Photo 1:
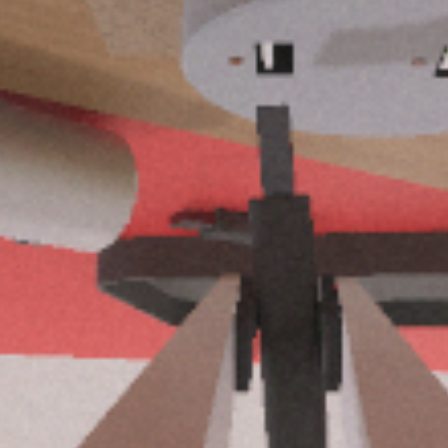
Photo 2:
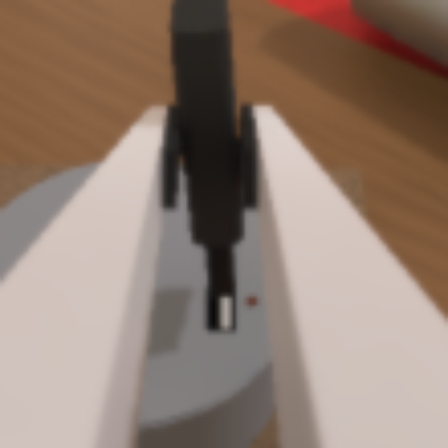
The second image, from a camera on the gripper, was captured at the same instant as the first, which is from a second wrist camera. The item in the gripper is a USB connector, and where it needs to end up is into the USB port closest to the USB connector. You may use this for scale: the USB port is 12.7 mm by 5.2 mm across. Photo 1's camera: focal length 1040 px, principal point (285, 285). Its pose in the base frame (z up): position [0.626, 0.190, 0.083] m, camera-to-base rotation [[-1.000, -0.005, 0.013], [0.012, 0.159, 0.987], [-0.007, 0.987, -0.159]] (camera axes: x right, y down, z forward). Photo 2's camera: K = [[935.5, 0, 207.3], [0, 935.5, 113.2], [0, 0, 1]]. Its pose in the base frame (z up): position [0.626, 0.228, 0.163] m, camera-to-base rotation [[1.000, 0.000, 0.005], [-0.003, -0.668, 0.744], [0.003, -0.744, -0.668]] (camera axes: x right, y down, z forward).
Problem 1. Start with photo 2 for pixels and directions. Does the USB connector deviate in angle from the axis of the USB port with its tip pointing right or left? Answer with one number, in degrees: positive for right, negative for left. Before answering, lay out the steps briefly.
Tip at (223, 274)
30 mm back along its center line: (209, 124)
If it were straight, that would be at (225, 147)
The difference has a component of 17.2 px left
At about 6.64 px/mm, that's 17.2 / 6.64 = 2.6 mm
Its rear end leans asin(2.6 / 30) = 5° that way, so its tip points right
Answer: 5
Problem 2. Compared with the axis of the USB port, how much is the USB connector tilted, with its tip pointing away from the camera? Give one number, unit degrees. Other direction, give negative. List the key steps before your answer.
If it were straight, the USB connector would be seen about 38° from end-on
It's seen about 49° from end-on
Its rear end leans 49 - 38 = 11° farther from the camera, so its tip points closer to the camera
Answer: -11
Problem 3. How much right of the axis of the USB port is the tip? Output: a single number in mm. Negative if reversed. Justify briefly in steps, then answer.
Tip at (223, 274), USB port at (221, 301)
Gap along the axis ≈ 7.5 mm
Pushed straight in, it lands at (222, 301)
Its miss has a component of 1.3 px right
Scale that way ≈ 5.72 px/mm
Offset = 1.3 / 5.72 = 0.2 mm
Answer: 0.2
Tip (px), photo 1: (272, 111)
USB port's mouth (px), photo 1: (274, 59)
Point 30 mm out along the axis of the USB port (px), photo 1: (272, 272)
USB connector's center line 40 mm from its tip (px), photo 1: (294, 399)
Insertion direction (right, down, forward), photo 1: [0.01, -0.99, 0.16]
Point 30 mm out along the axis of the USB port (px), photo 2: (223, 182)
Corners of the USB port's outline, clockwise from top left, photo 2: (206, 272), (235, 272), (236, 332), (205, 331)
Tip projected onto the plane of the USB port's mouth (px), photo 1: (273, 59)
